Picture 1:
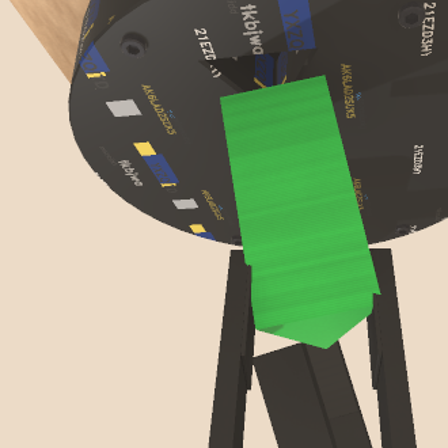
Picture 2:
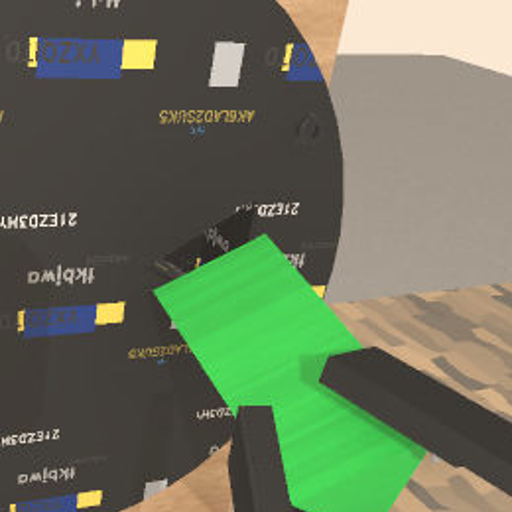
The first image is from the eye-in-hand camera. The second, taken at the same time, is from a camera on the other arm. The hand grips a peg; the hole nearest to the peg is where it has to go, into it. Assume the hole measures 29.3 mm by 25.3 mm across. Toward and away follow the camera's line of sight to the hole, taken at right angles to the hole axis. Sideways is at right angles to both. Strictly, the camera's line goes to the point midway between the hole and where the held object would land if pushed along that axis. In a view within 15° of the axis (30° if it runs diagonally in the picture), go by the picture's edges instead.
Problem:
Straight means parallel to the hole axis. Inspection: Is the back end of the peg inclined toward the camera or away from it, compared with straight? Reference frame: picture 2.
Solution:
The back end is inclined 7° away from the camera.
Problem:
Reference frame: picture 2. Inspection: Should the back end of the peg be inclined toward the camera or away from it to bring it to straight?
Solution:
The back end should be inclined 7° toward the camera.
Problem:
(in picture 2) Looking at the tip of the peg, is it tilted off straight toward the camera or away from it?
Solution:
Toward
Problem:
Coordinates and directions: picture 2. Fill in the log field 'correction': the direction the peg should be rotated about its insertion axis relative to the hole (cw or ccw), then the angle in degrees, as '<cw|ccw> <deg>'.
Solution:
ccw 2
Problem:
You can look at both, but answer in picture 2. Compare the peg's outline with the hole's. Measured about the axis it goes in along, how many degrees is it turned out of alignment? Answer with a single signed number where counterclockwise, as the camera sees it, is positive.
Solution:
-2 degrees
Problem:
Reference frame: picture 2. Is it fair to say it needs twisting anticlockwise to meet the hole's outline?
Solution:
Yes
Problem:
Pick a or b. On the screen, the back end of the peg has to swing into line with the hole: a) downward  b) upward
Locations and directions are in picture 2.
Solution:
b
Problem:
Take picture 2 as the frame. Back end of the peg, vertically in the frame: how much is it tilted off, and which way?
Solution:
8°, down
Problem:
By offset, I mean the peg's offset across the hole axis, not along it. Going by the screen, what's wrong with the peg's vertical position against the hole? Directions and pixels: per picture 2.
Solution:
It's low
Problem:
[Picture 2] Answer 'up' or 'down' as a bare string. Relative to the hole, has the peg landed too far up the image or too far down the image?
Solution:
down
